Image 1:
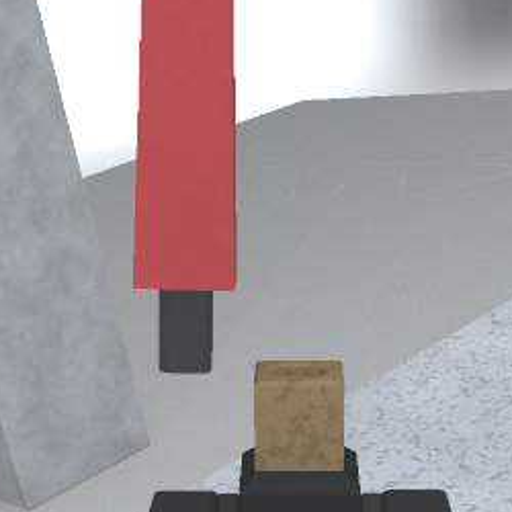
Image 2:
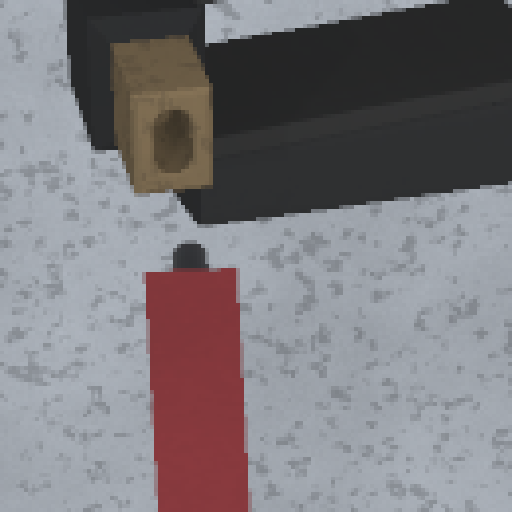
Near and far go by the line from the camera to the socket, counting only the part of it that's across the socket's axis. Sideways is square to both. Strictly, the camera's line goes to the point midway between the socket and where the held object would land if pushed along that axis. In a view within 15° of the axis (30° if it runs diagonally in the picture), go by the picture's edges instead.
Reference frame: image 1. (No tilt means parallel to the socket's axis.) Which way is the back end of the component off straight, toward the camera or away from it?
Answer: Away from the camera, by 9°.

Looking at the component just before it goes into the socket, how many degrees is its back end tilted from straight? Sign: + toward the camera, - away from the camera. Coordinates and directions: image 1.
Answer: -9°

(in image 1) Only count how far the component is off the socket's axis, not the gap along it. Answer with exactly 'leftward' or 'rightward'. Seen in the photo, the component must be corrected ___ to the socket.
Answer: rightward

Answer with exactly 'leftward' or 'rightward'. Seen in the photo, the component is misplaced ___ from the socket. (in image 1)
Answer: leftward

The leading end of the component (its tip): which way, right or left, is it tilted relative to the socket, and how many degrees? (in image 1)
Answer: Left, 3°

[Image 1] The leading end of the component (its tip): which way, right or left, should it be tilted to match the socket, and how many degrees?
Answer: Right, 3°
